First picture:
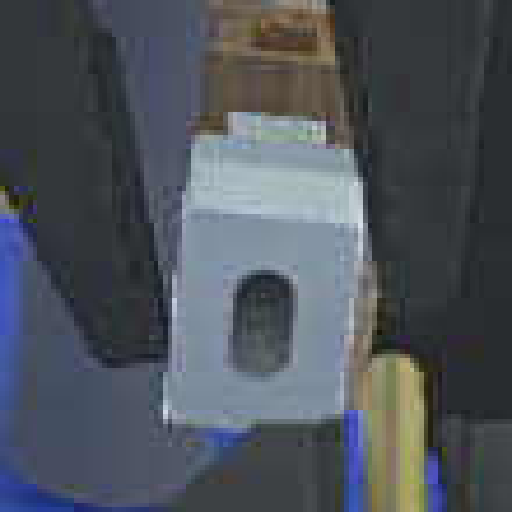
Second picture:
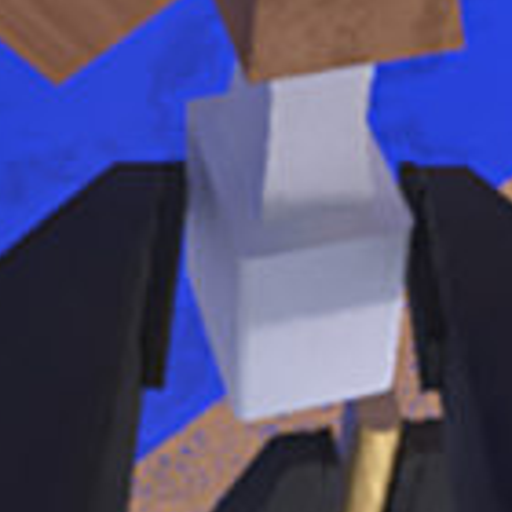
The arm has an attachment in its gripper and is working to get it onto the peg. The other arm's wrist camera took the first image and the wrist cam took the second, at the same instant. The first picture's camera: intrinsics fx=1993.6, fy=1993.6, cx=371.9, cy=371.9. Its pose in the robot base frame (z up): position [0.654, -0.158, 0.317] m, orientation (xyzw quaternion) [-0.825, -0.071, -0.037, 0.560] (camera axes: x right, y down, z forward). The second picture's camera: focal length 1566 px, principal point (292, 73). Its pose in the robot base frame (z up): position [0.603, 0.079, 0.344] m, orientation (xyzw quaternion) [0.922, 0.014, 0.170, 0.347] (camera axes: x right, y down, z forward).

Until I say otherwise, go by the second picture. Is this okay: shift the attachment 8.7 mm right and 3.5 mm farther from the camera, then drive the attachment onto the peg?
Not yet. Tilt the attachment's rear end 3° right and 2° closer to the camera, pivoting on its leading end. Roll it 7° clockwise, as seen from its rear end. Then make that move, and push it straight on.
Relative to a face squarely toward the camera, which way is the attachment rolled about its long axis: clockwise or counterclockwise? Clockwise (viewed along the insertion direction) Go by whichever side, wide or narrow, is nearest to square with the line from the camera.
Counterclockwise
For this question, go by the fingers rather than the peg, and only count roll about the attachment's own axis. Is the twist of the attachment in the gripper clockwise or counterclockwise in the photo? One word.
counterclockwise
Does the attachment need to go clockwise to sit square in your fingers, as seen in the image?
Yes
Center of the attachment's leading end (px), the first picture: (262, 325)
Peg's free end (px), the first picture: (391, 408)
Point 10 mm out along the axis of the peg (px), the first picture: (390, 348)
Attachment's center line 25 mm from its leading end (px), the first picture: (268, 222)
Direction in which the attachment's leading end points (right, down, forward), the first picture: [0.03, 0.37, -0.93]
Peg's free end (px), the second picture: (375, 395)
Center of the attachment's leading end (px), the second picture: (285, 325)
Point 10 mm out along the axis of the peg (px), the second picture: (388, 329)
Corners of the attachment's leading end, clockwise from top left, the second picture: (184, 264), (329, 236), (394, 390), (236, 425)
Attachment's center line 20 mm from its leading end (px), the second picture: (295, 156)
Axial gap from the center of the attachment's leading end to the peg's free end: 12.7 mm
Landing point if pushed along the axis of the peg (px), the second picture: (274, 411)
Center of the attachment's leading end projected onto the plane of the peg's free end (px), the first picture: (252, 400)
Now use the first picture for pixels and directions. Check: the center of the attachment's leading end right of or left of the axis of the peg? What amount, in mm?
9.4 mm left
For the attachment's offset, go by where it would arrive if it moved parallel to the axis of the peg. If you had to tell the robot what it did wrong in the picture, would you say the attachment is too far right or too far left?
I'd say it's too far left.
